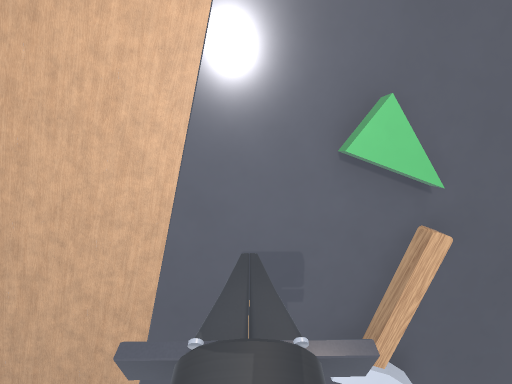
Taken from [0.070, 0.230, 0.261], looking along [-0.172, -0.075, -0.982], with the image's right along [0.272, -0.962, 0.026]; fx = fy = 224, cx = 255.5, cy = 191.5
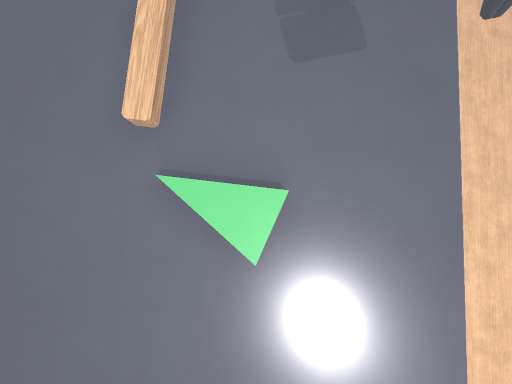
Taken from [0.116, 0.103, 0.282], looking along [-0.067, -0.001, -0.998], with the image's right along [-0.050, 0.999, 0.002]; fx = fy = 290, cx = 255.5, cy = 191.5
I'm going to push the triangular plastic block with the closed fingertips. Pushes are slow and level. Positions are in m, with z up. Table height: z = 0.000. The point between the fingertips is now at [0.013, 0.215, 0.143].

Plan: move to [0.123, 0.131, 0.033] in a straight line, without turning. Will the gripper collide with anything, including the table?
No.
